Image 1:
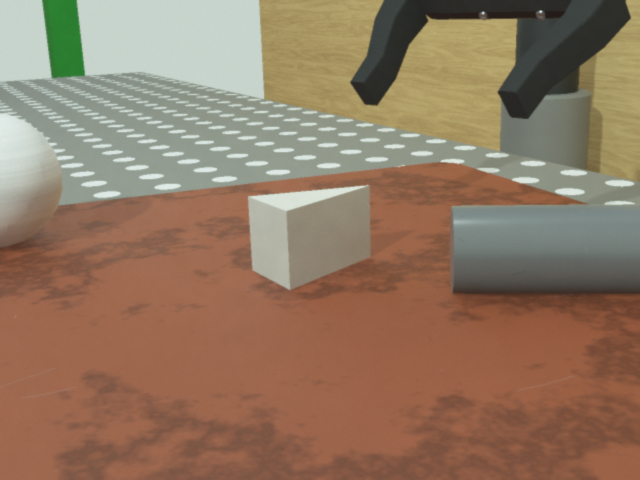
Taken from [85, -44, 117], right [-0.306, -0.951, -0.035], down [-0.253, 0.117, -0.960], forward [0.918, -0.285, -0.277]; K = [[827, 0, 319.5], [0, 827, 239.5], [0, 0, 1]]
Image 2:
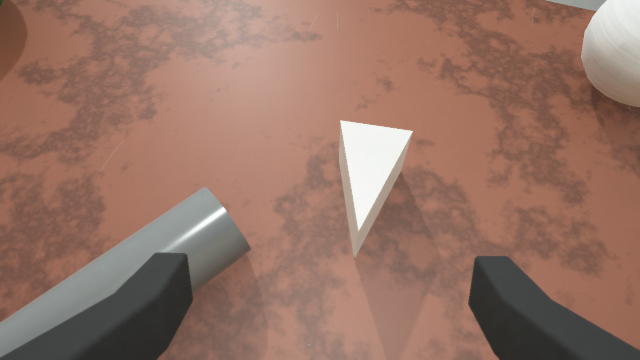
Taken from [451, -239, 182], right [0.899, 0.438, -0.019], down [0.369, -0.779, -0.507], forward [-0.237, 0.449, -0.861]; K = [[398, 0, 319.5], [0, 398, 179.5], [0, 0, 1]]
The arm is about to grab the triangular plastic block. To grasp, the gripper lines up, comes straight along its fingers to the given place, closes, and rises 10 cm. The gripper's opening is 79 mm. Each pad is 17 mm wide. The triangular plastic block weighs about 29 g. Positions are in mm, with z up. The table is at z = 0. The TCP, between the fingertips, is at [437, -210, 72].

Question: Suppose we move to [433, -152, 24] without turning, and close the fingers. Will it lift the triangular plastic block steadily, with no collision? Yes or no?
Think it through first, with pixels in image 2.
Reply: Open fingertips: [288, 192] and [464, 193]
Their height above the table: 24 mm
Way in: clear.
The fingers overlap it by 24 mm from their tips.
Width at the pads: 17 mm
Once gripped, the pads press on it about 15° from head-on.
Weight: about 29 g
Center of mass: [367, 177]
The pads can hold that.
Answer: Yes

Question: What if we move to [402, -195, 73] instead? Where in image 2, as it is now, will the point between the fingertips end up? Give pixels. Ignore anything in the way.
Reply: [251, 188]

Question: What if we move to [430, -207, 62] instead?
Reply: [312, 271]
